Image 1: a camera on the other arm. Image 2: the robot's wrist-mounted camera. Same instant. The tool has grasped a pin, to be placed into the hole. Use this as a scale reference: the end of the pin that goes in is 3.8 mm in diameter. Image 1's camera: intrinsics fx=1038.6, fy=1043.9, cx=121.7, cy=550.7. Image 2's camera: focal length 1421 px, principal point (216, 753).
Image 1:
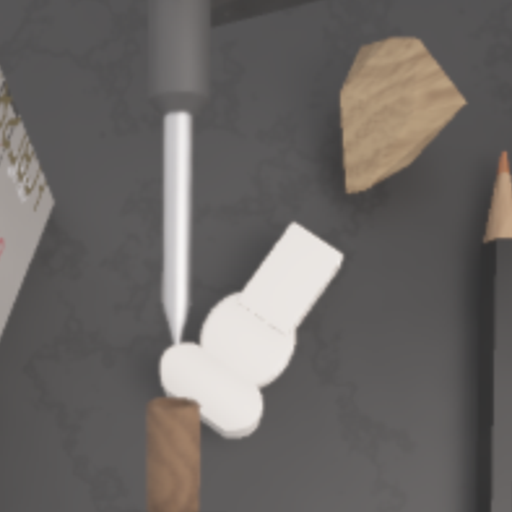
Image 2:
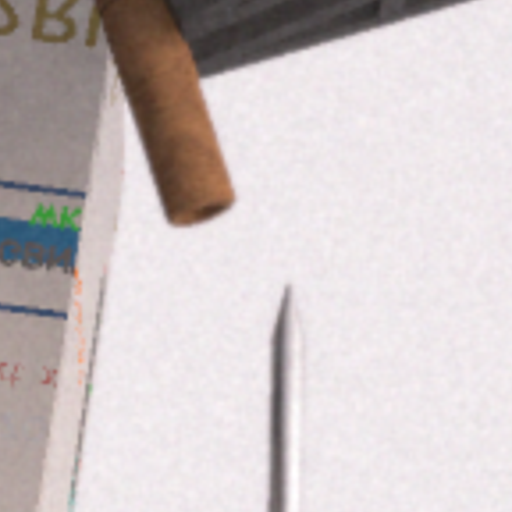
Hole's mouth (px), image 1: (173, 402)
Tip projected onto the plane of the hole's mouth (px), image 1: (176, 414)
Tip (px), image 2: (289, 282)
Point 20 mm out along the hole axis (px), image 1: (174, 258)
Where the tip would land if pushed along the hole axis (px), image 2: (260, 192)
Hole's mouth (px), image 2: (202, 213)
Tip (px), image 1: (176, 344)
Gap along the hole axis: 9.6 mm
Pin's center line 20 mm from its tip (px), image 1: (177, 192)

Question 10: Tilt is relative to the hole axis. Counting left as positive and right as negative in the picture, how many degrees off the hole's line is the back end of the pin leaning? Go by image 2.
19°

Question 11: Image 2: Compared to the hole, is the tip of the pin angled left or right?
Right.
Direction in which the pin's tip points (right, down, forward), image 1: [0.00, 1.00, 0.06]
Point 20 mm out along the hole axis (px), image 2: (262, 399)
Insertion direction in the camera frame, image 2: [-0.31, -0.95, -0.08]

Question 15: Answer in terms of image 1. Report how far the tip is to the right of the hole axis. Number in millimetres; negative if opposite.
0.4

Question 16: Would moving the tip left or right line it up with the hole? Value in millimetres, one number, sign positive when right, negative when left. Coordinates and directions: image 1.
-0.4

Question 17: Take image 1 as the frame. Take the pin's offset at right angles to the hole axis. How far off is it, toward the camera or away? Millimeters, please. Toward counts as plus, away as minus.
+6.4 mm

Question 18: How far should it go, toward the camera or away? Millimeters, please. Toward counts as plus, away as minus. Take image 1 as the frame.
-6.4 mm
